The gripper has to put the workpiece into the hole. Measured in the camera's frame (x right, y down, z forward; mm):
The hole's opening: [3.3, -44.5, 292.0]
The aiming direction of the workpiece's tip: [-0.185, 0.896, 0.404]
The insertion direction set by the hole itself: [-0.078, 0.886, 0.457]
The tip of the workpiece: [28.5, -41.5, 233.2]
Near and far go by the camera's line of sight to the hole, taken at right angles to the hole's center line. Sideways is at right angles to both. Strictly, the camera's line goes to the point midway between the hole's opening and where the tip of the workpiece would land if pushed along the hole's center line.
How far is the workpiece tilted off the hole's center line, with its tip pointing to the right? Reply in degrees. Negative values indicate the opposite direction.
-6
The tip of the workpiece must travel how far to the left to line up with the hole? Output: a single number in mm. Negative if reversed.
27.8
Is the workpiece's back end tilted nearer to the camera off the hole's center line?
No
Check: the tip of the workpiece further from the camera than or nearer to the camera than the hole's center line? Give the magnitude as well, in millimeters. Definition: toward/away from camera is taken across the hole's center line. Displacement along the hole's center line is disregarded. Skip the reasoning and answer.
51.3 mm nearer
